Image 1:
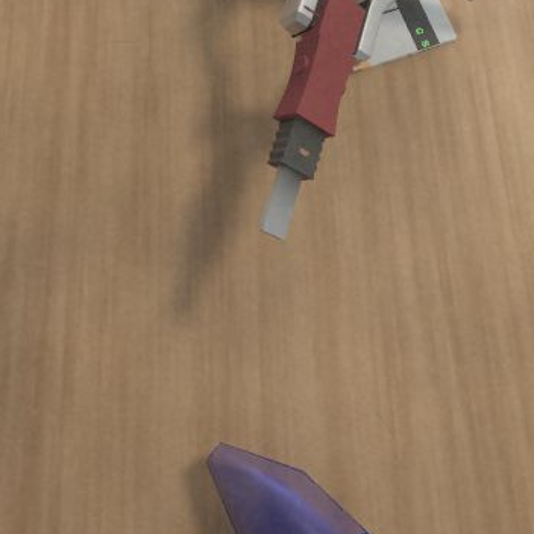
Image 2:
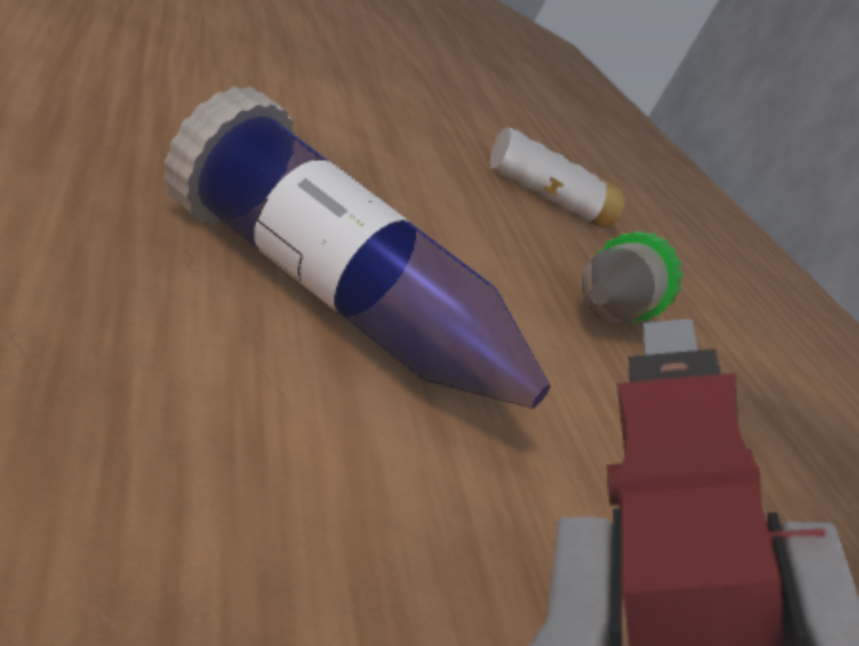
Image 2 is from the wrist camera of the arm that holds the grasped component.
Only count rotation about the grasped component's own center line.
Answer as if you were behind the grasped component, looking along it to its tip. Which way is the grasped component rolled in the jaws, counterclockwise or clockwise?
counterclockwise
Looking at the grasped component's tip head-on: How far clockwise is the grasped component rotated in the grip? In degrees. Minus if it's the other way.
+6.8
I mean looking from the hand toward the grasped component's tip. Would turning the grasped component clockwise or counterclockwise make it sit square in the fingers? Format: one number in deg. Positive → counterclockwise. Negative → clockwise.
-6.8
